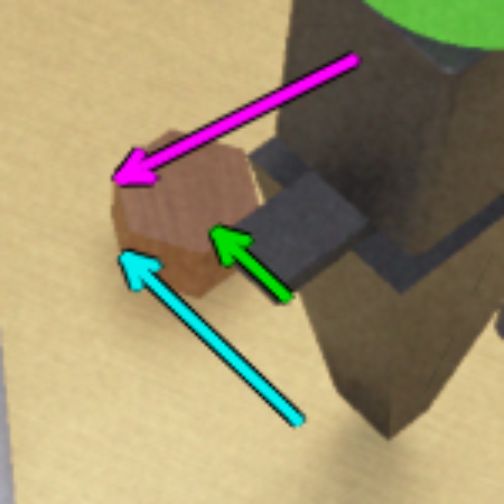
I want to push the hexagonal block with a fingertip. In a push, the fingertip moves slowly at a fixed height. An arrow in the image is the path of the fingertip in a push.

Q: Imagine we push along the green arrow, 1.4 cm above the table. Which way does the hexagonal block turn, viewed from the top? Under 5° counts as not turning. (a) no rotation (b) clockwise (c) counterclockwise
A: a
